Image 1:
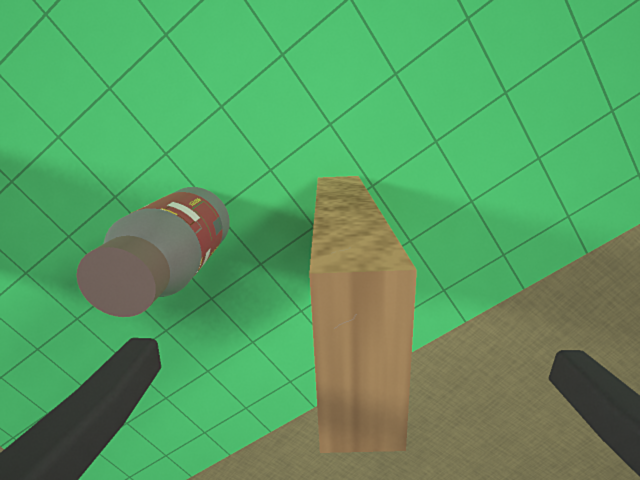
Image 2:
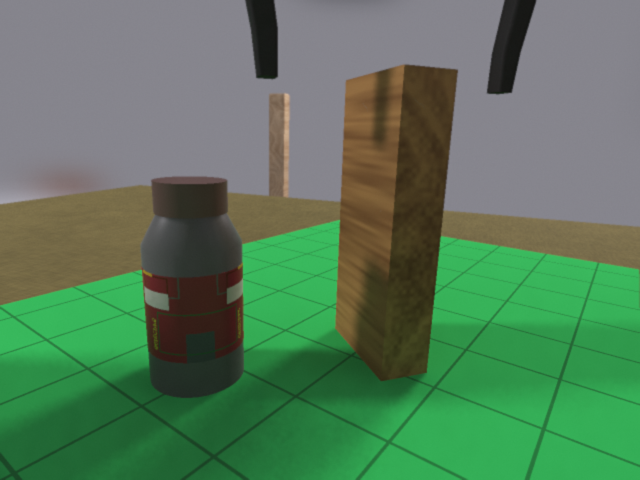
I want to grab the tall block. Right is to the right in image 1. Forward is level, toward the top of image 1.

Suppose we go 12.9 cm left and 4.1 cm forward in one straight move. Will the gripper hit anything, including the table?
Yes.
